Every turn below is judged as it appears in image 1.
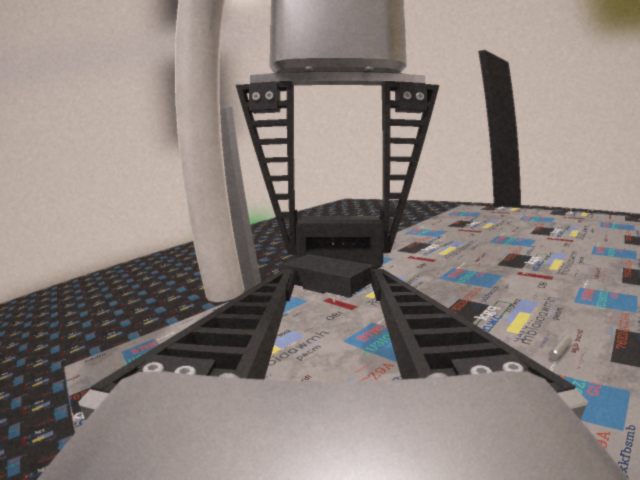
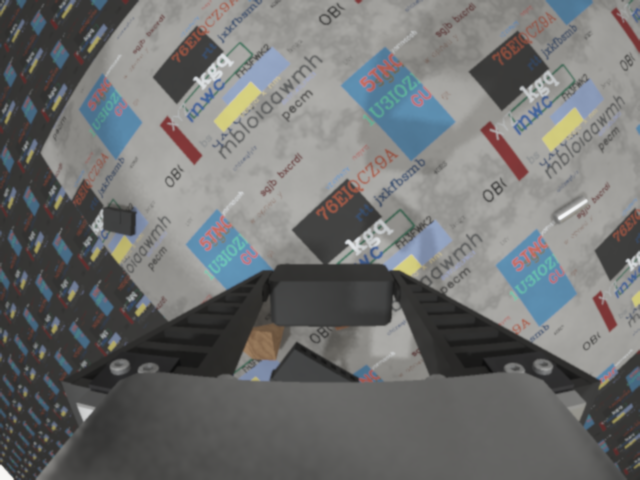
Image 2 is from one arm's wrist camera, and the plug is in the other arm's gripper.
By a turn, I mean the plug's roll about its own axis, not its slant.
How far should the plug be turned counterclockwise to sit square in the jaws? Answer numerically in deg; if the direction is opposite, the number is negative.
0
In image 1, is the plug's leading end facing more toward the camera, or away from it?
away
